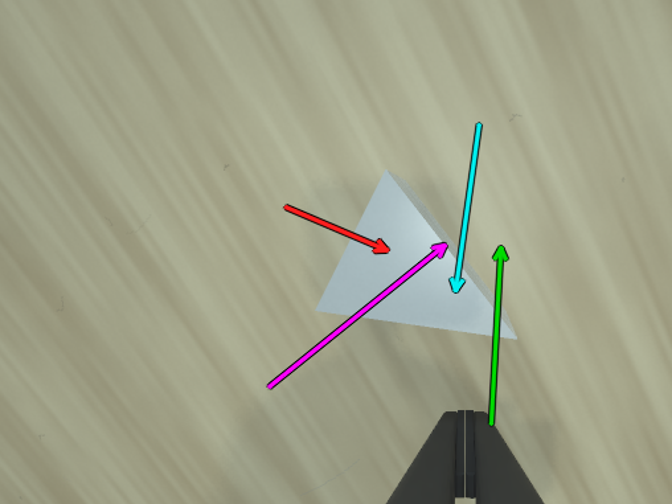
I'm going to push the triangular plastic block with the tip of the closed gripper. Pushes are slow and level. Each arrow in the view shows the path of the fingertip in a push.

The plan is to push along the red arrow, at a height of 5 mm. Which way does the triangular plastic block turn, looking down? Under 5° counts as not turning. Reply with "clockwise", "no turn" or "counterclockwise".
no turn
